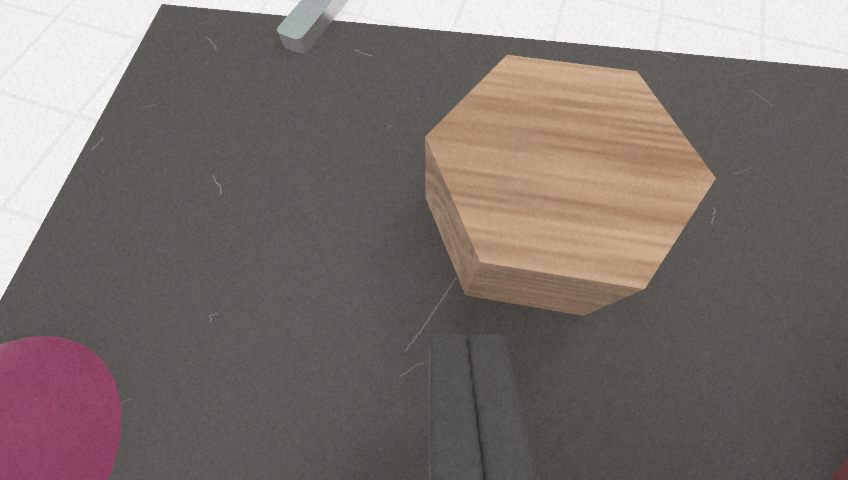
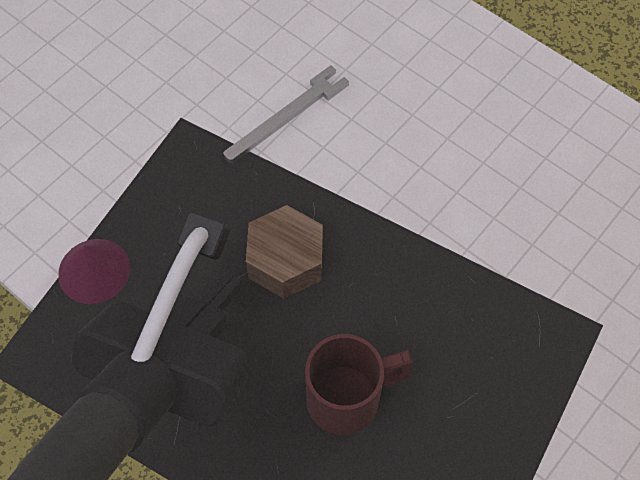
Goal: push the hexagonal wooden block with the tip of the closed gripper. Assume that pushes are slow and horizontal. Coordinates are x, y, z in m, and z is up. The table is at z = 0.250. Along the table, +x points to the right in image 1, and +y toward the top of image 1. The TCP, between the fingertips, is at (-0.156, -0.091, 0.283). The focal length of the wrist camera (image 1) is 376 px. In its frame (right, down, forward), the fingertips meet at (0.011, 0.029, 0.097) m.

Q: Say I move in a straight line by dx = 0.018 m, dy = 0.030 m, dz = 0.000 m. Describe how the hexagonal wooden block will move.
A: It slides along with almost no turn.

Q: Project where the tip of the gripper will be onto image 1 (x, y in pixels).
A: (524, 241)

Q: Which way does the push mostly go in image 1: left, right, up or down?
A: up

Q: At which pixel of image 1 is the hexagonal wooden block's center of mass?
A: (546, 189)

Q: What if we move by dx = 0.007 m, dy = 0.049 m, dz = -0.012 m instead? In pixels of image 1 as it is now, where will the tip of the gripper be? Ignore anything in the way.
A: (476, 200)
